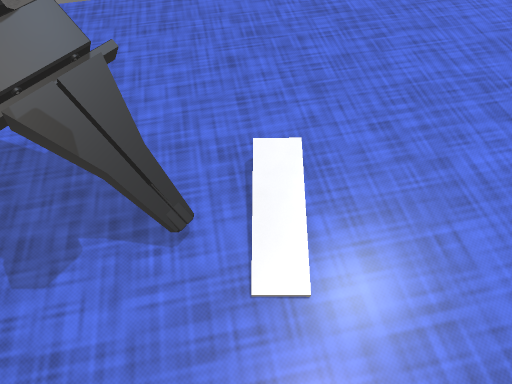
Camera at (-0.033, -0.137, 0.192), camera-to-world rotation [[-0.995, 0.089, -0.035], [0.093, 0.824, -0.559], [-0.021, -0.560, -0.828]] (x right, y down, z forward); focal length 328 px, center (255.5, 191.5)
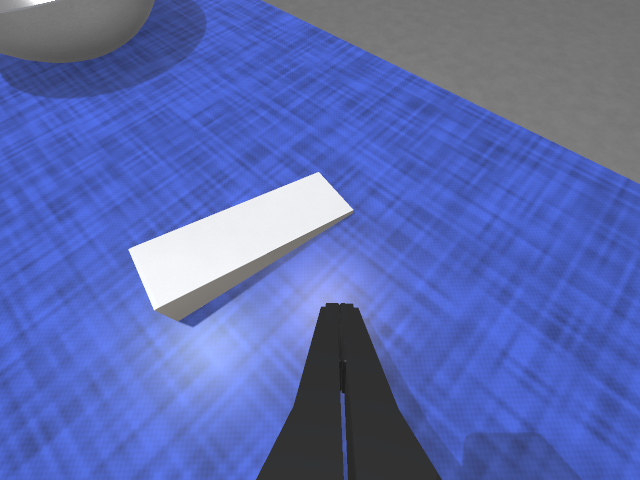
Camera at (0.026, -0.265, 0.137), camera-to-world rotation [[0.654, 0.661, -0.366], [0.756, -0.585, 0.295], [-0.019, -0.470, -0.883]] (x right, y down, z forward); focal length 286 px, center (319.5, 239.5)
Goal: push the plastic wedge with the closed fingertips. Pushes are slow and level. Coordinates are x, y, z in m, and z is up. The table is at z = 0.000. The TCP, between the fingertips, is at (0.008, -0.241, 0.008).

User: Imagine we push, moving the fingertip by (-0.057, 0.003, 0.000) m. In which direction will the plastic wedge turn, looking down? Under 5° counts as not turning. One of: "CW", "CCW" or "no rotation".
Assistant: CCW

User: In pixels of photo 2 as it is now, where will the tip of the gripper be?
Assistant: (268, 229)

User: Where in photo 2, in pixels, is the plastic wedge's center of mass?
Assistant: (231, 245)

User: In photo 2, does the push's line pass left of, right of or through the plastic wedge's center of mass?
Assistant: Right of it
